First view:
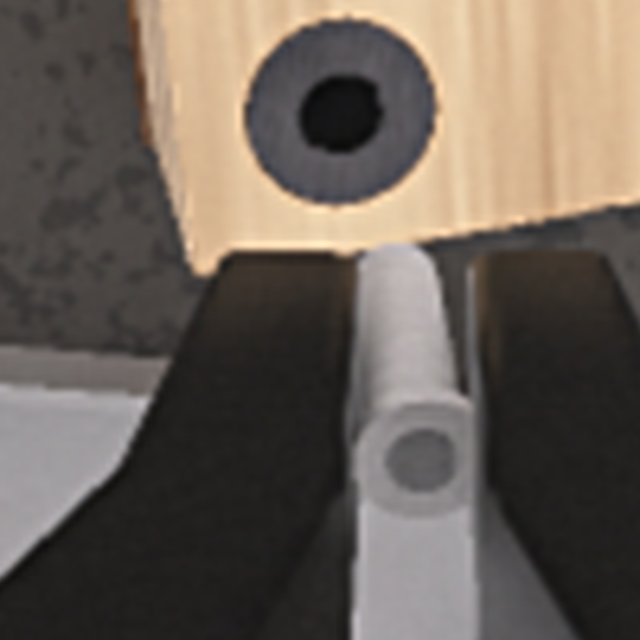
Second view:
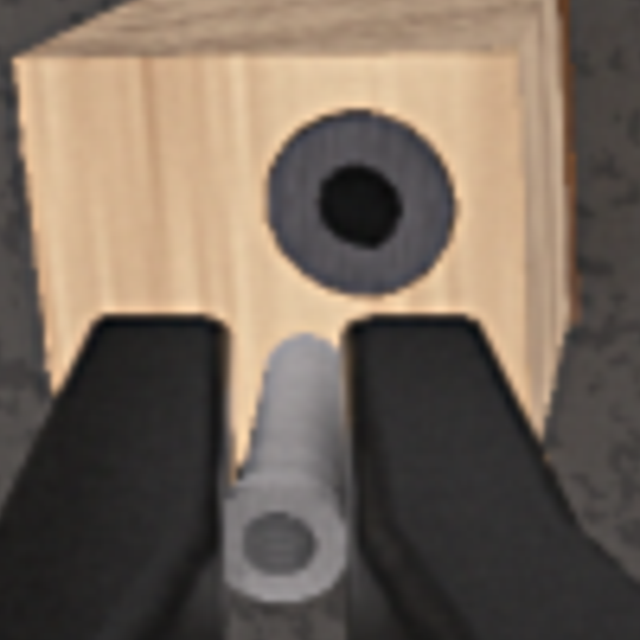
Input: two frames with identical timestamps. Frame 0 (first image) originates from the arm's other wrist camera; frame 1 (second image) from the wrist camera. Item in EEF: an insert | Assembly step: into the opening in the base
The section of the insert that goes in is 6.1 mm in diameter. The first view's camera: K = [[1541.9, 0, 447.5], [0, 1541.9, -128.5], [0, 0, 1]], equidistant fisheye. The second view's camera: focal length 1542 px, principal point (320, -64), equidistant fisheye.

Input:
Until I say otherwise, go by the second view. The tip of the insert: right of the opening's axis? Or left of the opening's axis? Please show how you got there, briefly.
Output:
Tip at (305, 370), opening at (357, 207)
Gap along the axis ≈ 40.6 mm
Pushed straight in, it lands at (403, 211)
Its miss has a component of 45.8 px right
Scale that way ≈ 9.85 px/mm
Offset = 45.8 / 9.85 = 4.6 mm
=> right
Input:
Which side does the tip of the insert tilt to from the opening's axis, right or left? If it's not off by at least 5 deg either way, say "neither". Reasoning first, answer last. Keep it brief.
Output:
Tip at (305, 370)
20 mm back along its center line: (286, 493)
If it were straight, that would be at (230, 491)
The difference has a component of 55.5 px right
At about 15.39 px/mm, that's 55.5 / 15.39 = 3.6 mm
Its rear end leans asin(3.6 / 20) = 10° that way, so its tip points left
=> left
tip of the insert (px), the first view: (395, 279)
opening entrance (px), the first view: (343, 116)
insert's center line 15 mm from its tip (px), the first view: (409, 371)
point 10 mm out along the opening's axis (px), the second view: (335, 239)
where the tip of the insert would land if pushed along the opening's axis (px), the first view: (297, 119)
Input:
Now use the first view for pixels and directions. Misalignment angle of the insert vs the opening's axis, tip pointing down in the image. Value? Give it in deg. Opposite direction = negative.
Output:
0
